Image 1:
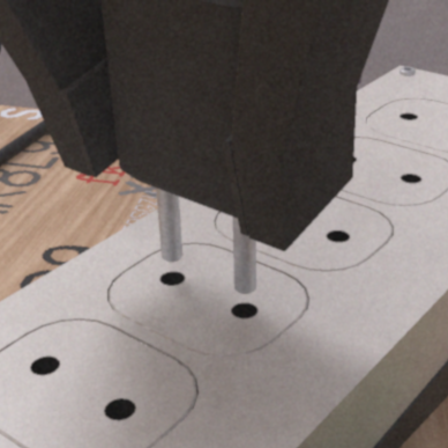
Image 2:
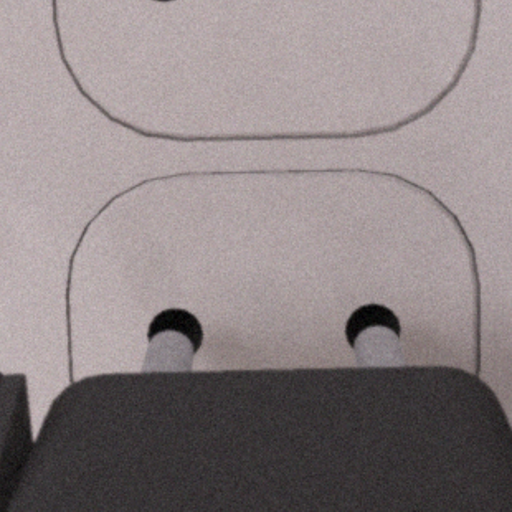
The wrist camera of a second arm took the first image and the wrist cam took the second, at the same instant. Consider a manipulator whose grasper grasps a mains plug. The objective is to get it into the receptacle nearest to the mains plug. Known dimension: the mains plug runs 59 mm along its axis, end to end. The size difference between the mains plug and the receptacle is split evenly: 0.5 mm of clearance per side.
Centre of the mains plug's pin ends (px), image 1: (207, 273)
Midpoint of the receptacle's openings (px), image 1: (207, 294)
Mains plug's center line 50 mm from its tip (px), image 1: (196, 21)
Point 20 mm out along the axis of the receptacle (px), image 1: (203, 207)
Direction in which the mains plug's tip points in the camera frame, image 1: [0.02, 0.82, 0.57]
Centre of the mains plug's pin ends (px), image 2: (273, 349)
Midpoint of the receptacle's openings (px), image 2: (274, 332)
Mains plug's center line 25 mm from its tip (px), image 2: (275, 493)
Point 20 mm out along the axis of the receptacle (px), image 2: (274, 431)
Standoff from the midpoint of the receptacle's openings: 4.9 mm
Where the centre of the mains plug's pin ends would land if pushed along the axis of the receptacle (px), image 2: (273, 328)
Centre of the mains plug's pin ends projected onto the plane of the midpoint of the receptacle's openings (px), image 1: (208, 293)
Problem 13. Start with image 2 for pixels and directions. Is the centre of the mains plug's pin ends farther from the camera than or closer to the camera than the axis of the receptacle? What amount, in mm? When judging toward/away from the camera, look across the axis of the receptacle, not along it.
Closer, 0.4 mm
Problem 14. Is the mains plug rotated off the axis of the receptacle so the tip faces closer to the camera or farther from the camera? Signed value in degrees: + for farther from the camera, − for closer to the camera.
0
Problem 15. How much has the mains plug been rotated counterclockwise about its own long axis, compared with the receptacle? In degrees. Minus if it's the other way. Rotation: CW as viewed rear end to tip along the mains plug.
0
